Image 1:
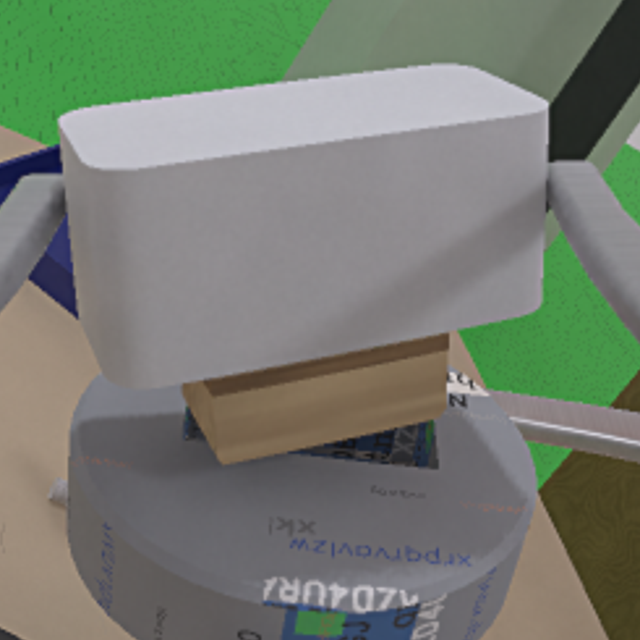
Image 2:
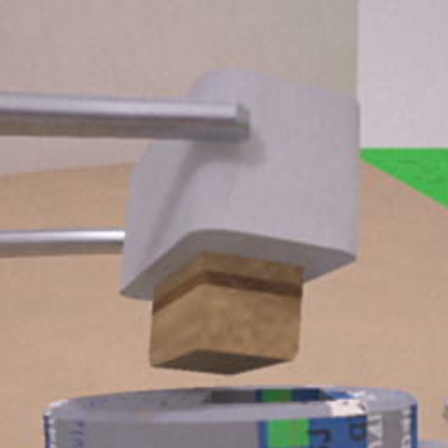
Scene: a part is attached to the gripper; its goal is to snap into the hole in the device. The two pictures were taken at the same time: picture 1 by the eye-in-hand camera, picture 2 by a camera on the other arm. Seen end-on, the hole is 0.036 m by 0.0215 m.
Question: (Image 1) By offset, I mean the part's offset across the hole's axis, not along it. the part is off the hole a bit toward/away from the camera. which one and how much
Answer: toward, 9 mm
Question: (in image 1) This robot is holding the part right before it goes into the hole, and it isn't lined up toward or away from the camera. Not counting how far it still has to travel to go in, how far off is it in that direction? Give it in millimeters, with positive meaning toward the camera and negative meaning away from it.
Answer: +9 mm
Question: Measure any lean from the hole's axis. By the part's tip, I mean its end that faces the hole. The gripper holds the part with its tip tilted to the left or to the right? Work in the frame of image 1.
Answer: The tip is tilted to the right.
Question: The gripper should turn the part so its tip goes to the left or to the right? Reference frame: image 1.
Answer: So the tip goes to the left.
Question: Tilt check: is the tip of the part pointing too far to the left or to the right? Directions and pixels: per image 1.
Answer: right
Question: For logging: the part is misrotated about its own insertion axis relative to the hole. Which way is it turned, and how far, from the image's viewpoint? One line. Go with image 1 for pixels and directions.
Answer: counterclockwise 21 degrees
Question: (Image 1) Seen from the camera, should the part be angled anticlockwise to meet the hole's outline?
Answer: No
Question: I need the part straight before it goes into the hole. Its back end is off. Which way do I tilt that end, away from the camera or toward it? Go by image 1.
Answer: Toward the camera.
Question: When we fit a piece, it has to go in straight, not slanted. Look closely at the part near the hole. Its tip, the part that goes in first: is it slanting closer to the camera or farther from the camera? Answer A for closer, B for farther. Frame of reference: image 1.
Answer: A
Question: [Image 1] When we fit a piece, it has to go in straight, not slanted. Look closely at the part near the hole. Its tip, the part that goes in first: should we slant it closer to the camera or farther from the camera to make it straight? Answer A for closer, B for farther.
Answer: B
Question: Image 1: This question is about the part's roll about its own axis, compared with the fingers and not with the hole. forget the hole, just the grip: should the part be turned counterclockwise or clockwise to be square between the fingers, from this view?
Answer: clockwise
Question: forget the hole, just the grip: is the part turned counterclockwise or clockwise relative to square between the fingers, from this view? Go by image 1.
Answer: counterclockwise
